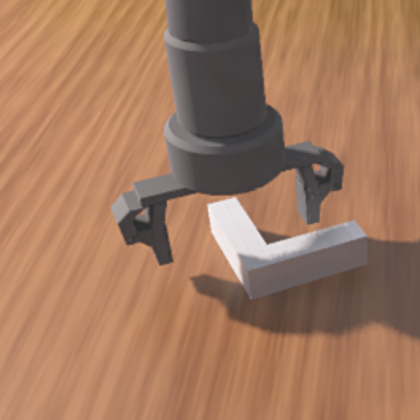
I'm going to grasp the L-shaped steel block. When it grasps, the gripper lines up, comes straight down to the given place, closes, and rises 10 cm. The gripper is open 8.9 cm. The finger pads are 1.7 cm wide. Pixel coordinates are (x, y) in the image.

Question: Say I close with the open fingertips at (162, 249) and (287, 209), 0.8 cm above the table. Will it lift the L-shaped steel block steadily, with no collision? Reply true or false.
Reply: true
